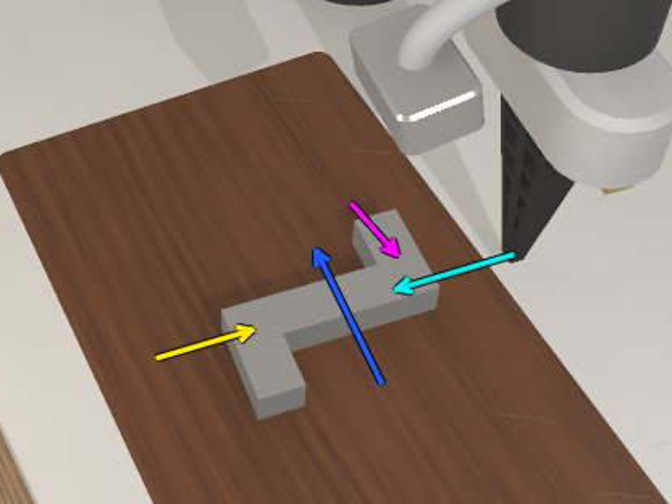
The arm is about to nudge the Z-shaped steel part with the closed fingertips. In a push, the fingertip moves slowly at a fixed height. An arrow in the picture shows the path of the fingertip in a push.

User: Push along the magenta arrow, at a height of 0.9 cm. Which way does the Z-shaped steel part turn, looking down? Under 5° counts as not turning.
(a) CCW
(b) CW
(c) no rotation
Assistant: b
